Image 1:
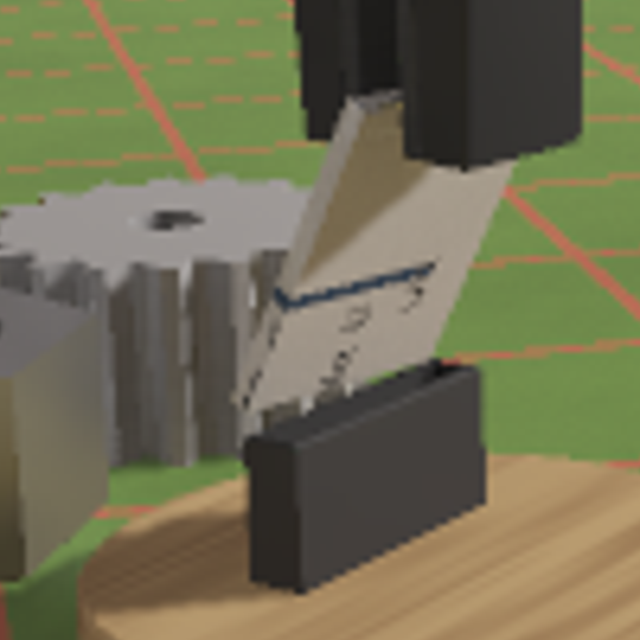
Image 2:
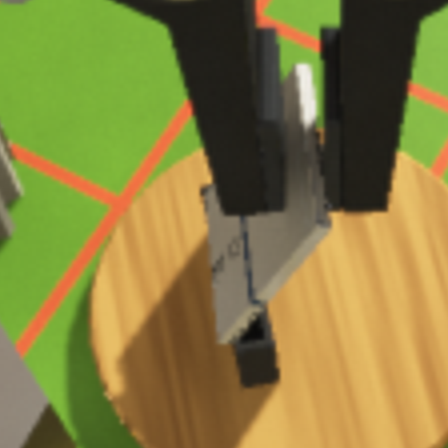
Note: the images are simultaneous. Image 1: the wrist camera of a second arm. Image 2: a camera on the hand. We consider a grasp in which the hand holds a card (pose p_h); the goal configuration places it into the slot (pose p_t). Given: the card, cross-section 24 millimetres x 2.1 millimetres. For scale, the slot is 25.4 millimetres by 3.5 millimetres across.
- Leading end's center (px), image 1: [332, 380]
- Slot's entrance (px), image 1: [366, 399]
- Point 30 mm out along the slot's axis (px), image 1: [354, 71]
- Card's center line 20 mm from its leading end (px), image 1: [406, 201]
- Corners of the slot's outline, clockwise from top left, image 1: [263, 433], [433, 361], [464, 367], [294, 440]
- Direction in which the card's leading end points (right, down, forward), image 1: [-0.28, 0.77, 0.57]
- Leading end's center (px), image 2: [217, 269]
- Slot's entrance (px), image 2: [236, 262]
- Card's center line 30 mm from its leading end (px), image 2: [307, 152]
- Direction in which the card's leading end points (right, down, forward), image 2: [-0.42, 0.39, 0.82]
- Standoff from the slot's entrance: 0.002 m
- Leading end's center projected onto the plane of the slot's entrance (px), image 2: [218, 274]
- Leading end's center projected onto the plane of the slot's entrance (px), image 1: [333, 398]
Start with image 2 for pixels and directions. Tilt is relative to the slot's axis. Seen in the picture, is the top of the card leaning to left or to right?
right
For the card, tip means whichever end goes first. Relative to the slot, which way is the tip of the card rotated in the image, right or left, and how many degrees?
Left, 28 degrees
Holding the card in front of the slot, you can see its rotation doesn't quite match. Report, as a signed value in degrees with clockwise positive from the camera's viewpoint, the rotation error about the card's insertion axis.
+6 degrees
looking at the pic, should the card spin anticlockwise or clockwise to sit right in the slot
anticlockwise
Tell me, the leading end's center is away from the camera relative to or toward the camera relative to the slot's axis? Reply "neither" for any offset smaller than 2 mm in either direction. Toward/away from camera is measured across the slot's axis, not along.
neither
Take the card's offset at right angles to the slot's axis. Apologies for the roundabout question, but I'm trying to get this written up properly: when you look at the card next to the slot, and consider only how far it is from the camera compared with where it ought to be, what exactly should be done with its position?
Move it farther from the camera
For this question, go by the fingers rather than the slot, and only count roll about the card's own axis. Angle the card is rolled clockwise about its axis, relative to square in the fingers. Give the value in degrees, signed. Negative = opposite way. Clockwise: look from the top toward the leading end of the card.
-7
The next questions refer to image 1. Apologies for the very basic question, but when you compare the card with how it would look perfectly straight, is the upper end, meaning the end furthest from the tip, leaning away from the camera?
No
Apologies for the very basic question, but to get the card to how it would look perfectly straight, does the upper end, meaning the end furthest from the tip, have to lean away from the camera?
Yes
